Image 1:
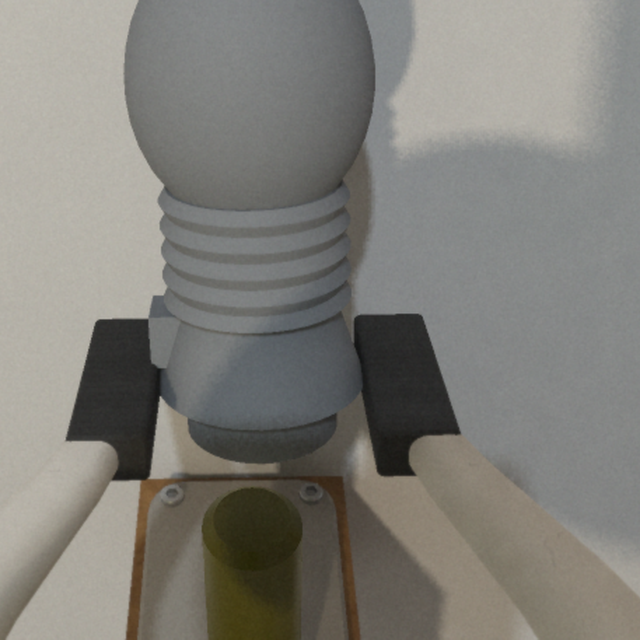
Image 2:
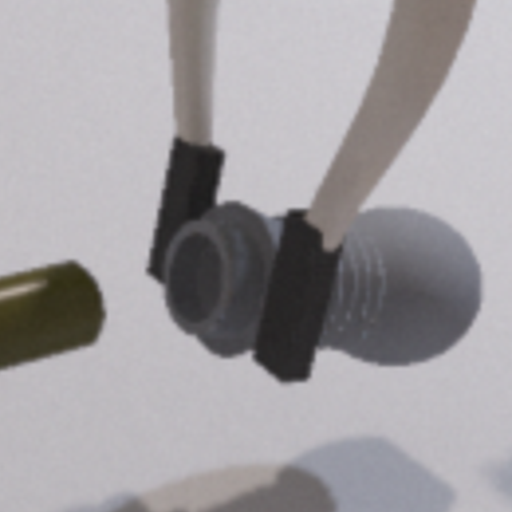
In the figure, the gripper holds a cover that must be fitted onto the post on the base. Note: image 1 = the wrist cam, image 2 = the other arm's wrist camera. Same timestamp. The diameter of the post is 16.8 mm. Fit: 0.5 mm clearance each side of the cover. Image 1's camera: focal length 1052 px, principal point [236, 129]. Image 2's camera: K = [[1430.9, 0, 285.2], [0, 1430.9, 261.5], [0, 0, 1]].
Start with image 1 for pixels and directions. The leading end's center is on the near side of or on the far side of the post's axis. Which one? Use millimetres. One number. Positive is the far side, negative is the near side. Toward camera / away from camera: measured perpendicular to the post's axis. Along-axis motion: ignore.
-0.2
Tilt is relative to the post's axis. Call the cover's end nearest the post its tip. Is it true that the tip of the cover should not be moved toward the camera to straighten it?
Yes
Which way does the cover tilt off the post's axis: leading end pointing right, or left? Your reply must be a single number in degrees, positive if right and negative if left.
1.2
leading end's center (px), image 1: [262, 423]
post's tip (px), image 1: [252, 518]
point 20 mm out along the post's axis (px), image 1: [250, 432]
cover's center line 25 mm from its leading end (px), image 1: [256, 272]
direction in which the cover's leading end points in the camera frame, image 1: [0.04, 0.97, 0.25]
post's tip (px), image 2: [89, 300]
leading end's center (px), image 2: [195, 278]
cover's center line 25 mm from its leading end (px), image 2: [292, 282]
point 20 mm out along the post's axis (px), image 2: [181, 277]
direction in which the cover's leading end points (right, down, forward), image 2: [-0.76, -0.04, -0.65]
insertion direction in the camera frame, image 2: [-0.82, 0.21, -0.52]
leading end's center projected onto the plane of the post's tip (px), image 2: [94, 304]
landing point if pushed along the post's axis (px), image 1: [263, 519]
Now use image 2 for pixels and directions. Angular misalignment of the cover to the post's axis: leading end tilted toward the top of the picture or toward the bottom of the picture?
up
